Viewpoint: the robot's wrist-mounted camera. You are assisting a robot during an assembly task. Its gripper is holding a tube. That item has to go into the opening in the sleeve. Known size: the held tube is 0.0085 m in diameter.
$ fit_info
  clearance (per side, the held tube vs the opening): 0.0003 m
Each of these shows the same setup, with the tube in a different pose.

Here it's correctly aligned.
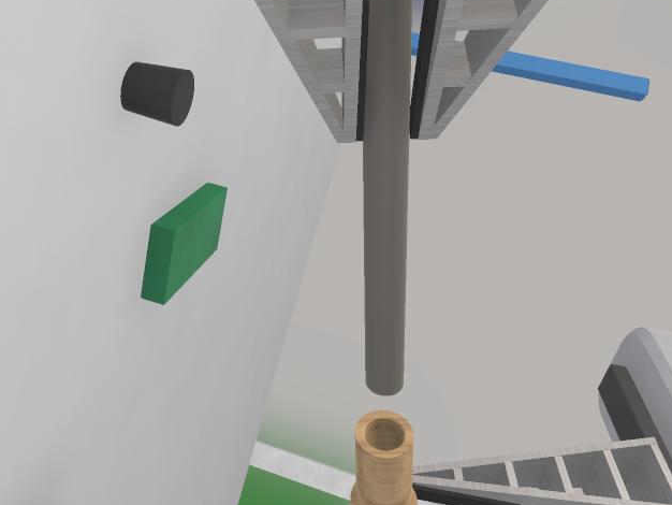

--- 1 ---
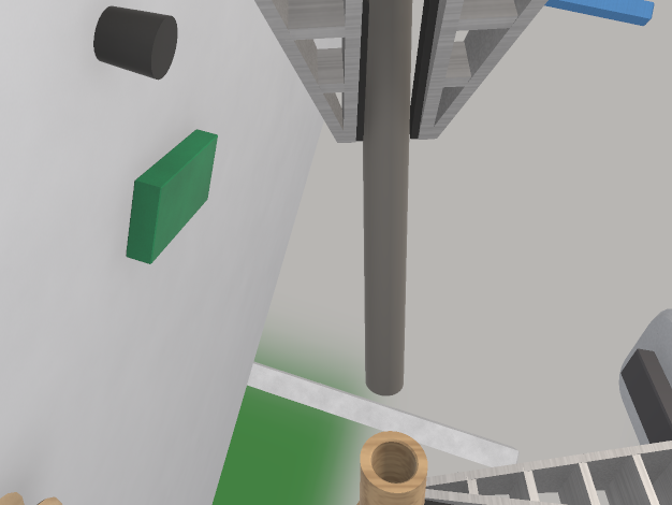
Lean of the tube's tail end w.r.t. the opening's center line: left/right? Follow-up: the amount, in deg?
1° left
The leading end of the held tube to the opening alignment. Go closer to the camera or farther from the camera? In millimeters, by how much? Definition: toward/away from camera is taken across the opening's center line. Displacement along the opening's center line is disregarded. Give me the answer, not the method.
17.9 mm closer
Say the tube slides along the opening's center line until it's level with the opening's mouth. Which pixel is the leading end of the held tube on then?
(384, 386)
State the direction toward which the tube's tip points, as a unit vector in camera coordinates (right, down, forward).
[0.08, 0.89, 0.46]
